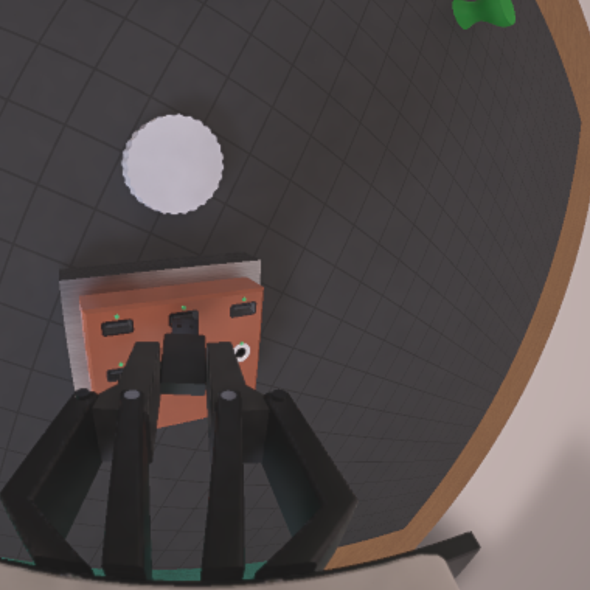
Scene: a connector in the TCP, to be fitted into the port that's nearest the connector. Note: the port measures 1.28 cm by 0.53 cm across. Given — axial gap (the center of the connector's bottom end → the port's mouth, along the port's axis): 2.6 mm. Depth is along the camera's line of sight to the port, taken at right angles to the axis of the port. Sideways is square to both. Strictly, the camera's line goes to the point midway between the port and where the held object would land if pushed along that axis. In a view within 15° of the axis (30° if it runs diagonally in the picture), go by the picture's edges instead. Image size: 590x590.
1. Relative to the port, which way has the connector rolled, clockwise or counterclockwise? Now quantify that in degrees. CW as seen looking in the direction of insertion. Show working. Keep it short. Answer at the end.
Across its leading end, its midline runs from [172, 321] to [198, 322]
Matched to the port, that would run from [172, 321] to [198, 322]
So it's rolled about 0°
Answer: 0 degrees
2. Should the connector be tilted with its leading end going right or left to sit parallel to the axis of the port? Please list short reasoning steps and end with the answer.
Leading end at [185, 322]
30 mm back along its center line: [183, 369]
If it were straight, that would be at [210, 352]
The difference has a component of 32.8 px left
At about 2.55 px/mm, that's 32.8 / 2.55 = 12.9 mm
Its back end leans asin(12.9 / 30) = 25° that way, so its leading end points right
Answer: left
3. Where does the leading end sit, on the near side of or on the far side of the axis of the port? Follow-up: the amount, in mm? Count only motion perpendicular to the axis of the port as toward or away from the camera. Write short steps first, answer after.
Leading end at [185, 322], port at [183, 318]
Gap along the axis ≈ 2.6 mm
Pushed straight in, it lands at [183, 319]
Its miss has a component of 1.0 px to the far side
Scale that way ≈ 1.88 px/mm
Offset = 1.0 / 1.88 = 0.5 mm
Answer: 0.5 mm to the far side
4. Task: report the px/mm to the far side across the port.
1.9
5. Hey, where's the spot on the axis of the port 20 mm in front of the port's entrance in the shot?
[199, 336]
